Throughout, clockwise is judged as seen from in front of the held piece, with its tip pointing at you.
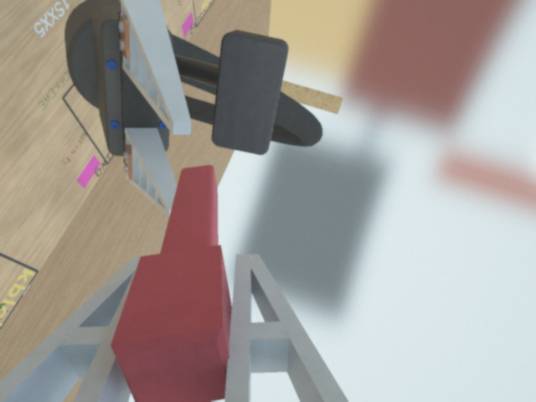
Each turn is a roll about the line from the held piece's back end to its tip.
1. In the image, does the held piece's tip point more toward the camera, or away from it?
away
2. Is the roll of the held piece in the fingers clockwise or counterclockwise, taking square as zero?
clockwise
